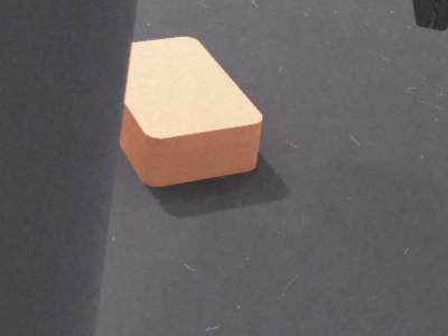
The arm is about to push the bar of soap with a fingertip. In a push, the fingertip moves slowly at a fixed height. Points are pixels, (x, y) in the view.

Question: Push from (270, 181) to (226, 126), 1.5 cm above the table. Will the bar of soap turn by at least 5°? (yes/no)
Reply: yes
